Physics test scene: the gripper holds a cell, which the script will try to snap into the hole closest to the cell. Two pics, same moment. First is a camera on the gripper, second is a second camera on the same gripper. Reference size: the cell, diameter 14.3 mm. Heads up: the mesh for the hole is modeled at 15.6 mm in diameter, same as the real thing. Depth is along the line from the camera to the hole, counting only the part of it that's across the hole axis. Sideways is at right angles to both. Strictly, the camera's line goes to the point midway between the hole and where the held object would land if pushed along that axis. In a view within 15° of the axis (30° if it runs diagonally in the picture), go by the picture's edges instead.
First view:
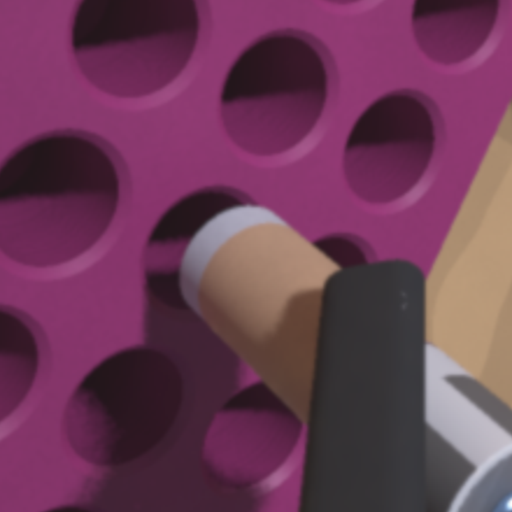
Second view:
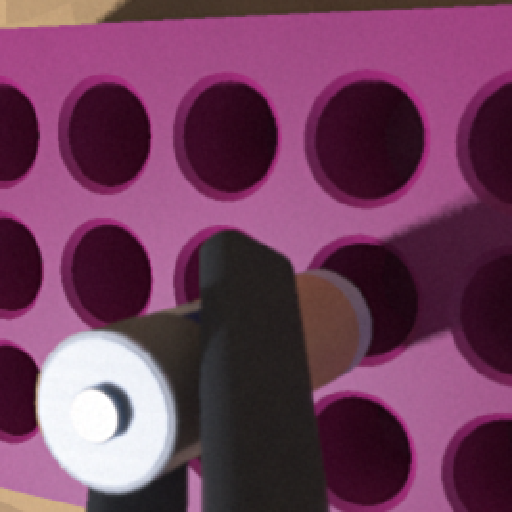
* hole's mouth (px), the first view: [206, 254]
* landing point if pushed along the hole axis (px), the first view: [199, 236]
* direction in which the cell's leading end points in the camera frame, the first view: [-0.59, -0.34, 0.73]
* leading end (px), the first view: [234, 261]
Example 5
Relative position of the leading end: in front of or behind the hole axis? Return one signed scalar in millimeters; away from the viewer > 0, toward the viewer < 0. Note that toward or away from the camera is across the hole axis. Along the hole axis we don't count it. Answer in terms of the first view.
-2.5
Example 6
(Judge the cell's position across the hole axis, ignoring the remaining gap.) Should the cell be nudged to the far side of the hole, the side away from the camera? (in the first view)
Yes
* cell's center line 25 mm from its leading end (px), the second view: [231, 360]
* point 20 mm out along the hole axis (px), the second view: [288, 324]
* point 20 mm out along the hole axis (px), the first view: [294, 318]
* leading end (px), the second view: [319, 325]
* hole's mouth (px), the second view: [360, 301]
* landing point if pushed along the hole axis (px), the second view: [347, 315]
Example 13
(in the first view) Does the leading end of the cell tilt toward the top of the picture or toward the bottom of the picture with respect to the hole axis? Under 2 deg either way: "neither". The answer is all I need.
up
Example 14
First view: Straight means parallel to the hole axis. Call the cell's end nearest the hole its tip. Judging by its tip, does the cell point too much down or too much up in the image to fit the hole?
up
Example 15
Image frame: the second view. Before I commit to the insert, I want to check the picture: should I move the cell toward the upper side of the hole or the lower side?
Move it toward the upper side in the picture.
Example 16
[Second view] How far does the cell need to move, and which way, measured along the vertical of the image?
1.2 mm toward the top
